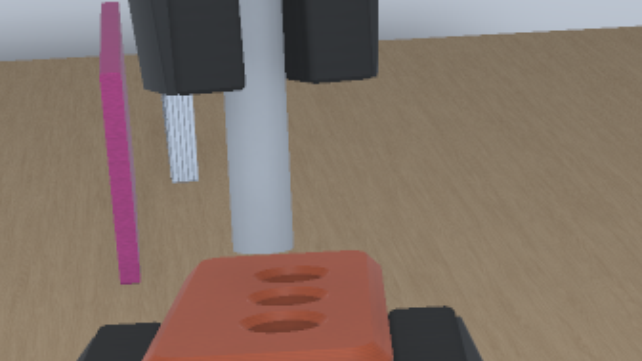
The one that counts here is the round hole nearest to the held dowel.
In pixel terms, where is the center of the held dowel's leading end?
(263, 248)

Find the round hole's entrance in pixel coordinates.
(291, 274)

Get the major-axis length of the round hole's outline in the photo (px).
63

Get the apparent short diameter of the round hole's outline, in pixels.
13

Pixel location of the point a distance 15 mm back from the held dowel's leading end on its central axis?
(257, 130)

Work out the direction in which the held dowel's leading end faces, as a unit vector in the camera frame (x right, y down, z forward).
[0.03, 0.98, 0.22]

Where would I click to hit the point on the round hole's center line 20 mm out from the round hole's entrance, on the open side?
(281, 117)

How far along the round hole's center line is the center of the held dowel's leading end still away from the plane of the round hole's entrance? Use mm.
3.5 mm

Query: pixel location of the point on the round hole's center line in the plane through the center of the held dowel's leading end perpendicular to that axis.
(289, 247)

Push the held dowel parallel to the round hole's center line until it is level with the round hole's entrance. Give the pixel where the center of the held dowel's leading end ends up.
(265, 275)

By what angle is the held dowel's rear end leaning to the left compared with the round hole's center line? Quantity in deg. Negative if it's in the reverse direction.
-1

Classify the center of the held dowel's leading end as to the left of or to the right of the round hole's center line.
left

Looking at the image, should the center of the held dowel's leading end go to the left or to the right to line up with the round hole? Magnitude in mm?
3.4 mm right

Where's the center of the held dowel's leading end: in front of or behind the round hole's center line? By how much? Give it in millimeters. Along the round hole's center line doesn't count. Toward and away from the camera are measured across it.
0.4 mm behind

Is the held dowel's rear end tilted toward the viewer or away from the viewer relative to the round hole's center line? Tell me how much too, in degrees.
0°

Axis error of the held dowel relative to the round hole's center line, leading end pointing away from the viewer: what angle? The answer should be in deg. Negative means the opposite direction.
0
